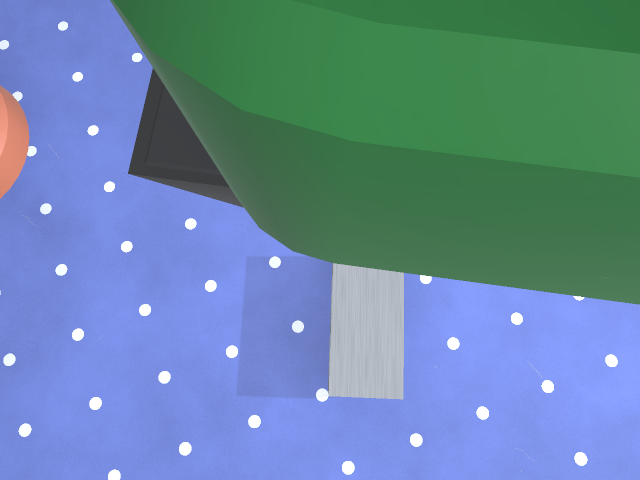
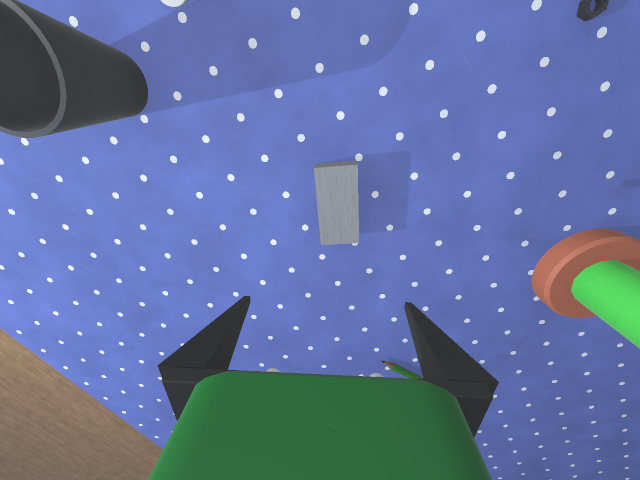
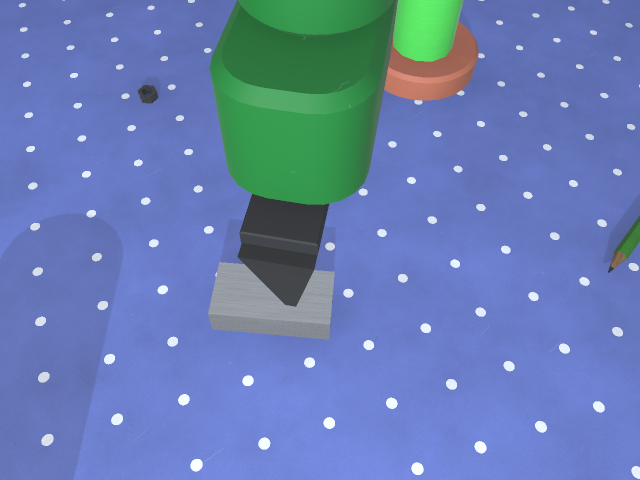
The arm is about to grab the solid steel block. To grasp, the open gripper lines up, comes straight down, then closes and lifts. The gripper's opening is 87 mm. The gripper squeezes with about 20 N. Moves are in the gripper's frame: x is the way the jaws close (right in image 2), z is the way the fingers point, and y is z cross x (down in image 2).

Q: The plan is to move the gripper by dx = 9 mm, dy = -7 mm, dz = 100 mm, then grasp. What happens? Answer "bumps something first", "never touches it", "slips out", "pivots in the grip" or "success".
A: success
